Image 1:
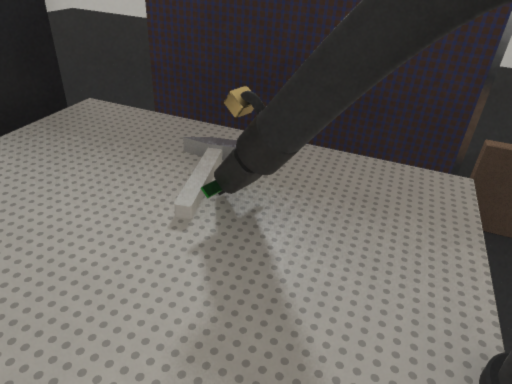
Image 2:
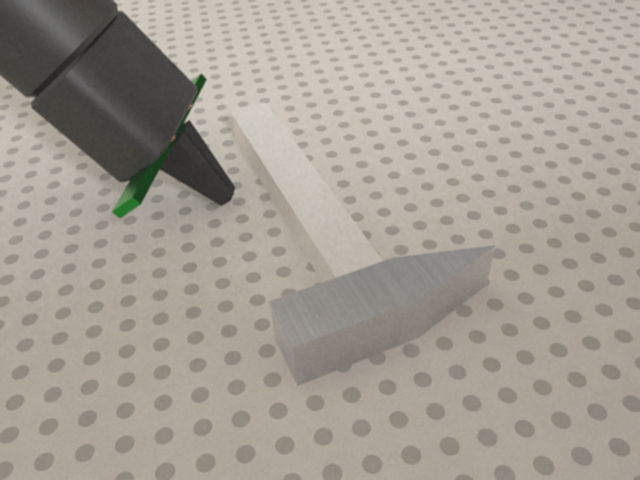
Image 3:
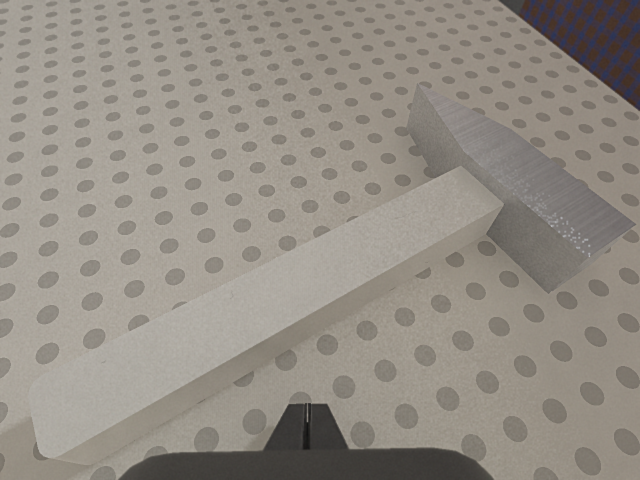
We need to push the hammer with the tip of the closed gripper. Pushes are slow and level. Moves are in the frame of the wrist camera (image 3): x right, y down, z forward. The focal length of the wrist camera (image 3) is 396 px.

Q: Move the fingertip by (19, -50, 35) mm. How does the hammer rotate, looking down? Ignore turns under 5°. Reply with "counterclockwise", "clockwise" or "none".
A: clockwise

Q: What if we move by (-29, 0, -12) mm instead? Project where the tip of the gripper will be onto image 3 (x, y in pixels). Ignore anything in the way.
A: (216, 431)

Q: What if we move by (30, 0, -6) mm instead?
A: (395, 422)

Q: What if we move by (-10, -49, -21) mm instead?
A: (270, 281)
